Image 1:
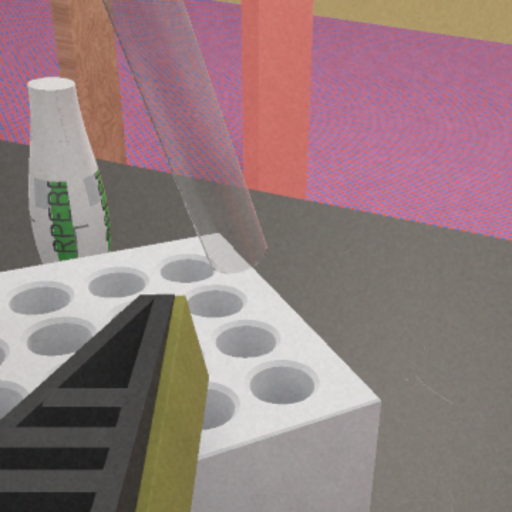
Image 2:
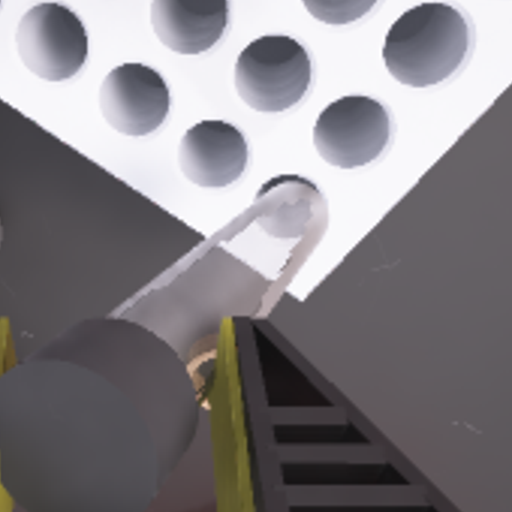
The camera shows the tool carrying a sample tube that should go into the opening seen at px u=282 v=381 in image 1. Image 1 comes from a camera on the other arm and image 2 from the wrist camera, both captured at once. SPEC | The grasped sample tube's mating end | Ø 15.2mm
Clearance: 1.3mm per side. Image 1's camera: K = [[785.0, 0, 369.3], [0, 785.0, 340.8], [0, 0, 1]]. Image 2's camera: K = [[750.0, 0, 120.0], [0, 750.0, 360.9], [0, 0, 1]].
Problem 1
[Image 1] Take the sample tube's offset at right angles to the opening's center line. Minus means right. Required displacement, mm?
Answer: -11 mm
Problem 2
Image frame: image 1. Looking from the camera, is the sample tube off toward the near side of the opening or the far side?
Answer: Far side
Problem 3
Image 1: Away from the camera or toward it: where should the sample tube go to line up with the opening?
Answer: Toward it
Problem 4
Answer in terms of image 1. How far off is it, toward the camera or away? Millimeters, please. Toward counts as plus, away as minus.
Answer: -7 mm
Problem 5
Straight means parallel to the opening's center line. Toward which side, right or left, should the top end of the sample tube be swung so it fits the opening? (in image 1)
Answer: right
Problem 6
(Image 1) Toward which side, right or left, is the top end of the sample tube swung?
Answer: left
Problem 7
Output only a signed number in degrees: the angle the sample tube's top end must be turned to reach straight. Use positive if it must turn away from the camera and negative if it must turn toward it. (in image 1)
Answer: 6
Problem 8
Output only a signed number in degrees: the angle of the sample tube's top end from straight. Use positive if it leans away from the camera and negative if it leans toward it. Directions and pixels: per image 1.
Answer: -6
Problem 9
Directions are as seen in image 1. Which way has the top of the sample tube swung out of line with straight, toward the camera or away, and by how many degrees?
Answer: Toward the camera, 6°
